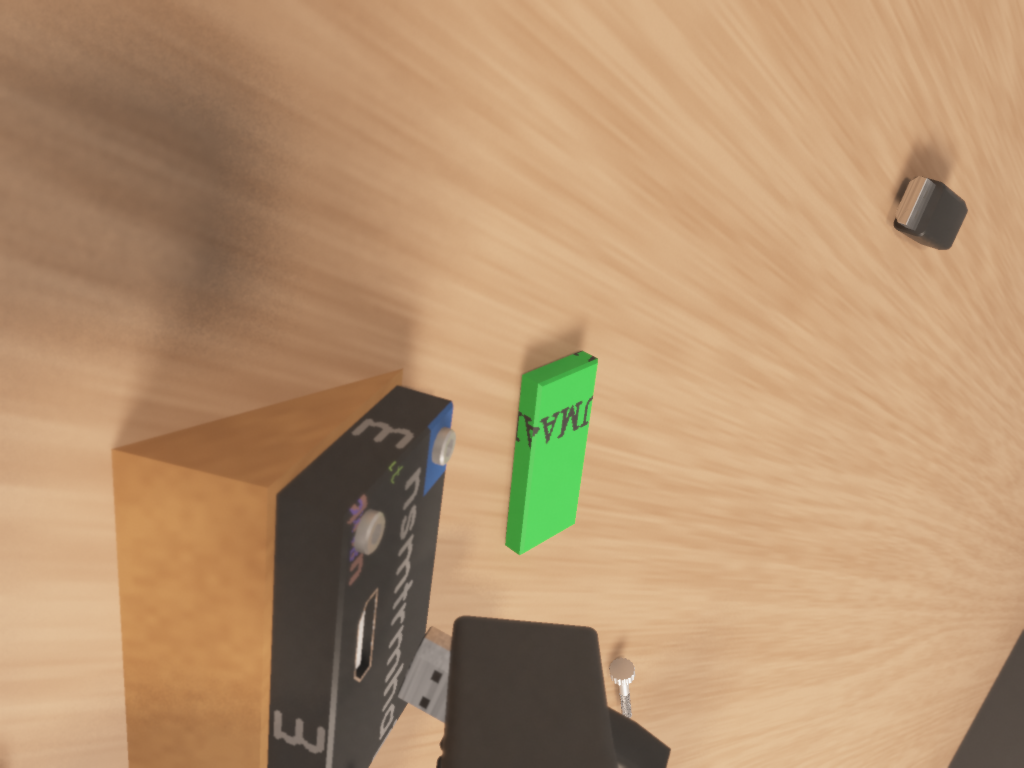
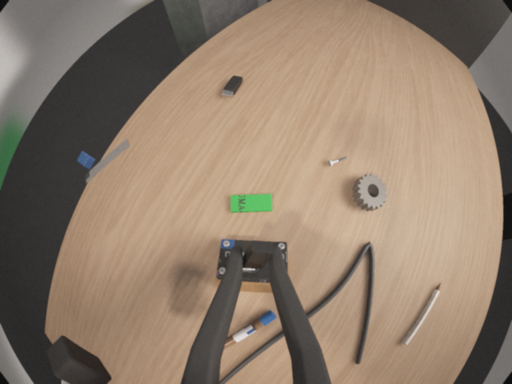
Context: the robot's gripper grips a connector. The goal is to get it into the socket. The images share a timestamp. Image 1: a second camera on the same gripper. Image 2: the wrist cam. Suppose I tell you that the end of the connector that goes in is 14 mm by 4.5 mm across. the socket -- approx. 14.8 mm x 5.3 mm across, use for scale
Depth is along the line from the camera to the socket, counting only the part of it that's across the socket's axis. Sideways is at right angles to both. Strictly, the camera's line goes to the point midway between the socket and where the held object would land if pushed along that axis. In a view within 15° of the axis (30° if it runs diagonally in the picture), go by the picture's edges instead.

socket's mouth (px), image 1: [365, 639]
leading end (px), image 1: [411, 665]
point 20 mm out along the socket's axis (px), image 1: [489, 682]
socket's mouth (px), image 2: [248, 268]
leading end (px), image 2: [250, 266]
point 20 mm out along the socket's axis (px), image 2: [247, 260]
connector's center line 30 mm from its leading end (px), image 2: [259, 252]
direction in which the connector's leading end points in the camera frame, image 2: [-0.23, 0.65, 0.73]
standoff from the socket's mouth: 8 mm
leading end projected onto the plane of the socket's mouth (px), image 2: [250, 269]
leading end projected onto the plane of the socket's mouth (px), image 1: [364, 648]
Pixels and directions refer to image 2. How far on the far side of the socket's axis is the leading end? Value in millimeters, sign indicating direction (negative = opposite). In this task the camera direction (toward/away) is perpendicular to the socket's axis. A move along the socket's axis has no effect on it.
0
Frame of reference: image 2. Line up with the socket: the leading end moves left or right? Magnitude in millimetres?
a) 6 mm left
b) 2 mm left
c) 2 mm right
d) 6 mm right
b
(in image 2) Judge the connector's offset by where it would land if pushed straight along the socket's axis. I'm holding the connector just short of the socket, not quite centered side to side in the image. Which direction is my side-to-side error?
Rightward.
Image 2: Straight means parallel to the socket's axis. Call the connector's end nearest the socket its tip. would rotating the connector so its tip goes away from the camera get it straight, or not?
no
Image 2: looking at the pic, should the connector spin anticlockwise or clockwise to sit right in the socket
clockwise
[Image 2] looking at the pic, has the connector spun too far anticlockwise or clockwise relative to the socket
anticlockwise
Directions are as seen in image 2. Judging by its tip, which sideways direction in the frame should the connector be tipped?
Right
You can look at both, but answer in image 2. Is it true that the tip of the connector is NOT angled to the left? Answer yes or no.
no
